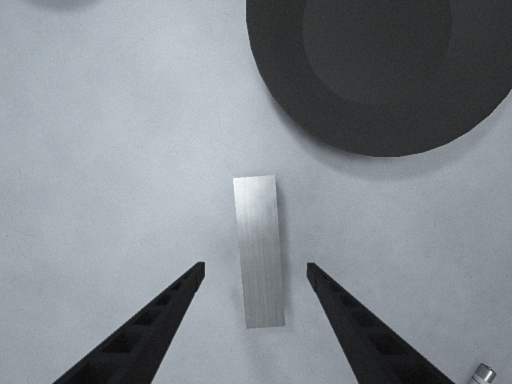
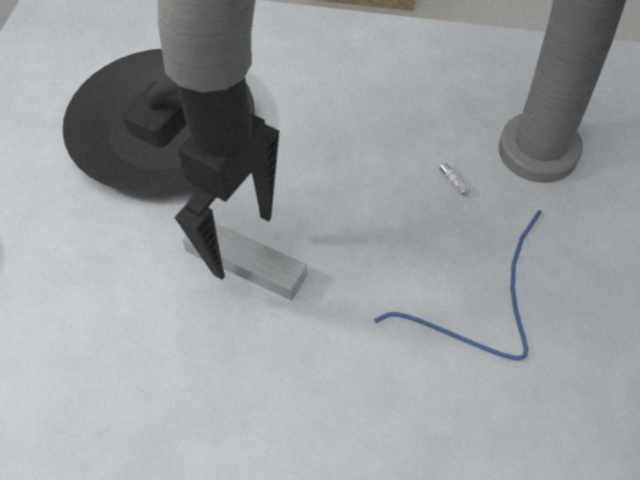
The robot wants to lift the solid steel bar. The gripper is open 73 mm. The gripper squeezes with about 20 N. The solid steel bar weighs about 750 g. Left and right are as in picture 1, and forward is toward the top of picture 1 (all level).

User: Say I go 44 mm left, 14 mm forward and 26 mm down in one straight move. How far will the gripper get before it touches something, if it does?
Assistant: About 40 mm
